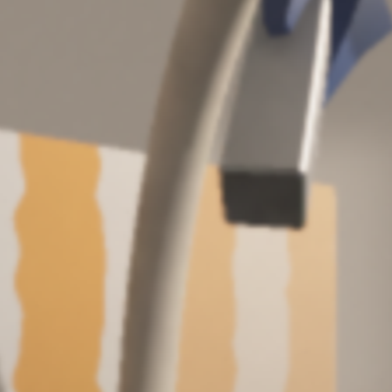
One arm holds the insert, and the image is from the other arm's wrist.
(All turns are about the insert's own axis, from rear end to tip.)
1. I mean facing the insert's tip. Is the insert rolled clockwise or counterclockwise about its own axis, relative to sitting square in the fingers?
Clockwise

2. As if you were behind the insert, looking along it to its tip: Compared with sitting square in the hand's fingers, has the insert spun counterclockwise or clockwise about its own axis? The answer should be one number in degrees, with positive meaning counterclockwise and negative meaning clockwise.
+17

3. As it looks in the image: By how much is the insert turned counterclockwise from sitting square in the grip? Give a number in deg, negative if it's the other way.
-17
